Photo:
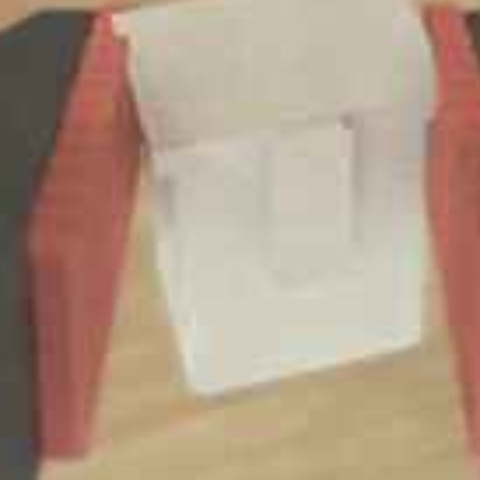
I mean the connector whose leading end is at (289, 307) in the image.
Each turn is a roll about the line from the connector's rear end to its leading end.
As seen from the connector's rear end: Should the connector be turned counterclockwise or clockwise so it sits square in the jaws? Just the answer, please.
clockwise
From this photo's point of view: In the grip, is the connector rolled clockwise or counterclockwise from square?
counterclockwise
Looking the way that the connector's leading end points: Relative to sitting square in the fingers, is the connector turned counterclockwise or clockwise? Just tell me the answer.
counterclockwise
